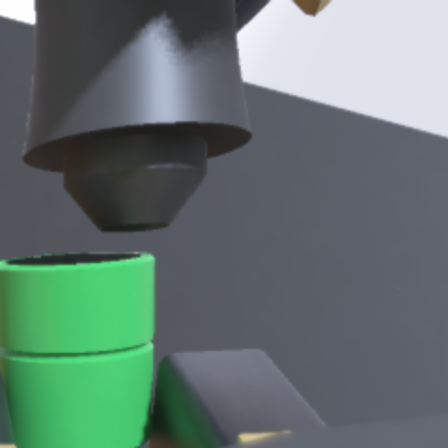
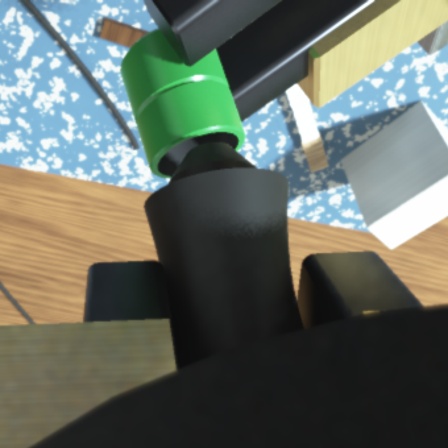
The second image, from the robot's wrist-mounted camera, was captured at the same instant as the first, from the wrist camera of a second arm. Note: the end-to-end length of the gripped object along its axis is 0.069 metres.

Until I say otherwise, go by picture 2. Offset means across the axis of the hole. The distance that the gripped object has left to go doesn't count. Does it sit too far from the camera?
No.
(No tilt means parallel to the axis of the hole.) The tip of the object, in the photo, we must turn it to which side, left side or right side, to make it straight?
left
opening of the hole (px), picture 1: (72, 258)
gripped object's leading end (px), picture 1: (134, 228)
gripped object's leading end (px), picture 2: (208, 152)
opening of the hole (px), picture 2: (197, 155)
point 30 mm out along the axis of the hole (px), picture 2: (243, 295)
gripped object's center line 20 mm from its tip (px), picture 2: (222, 255)
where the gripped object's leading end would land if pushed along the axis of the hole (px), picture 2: (203, 136)
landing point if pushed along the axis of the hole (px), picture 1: (134, 256)
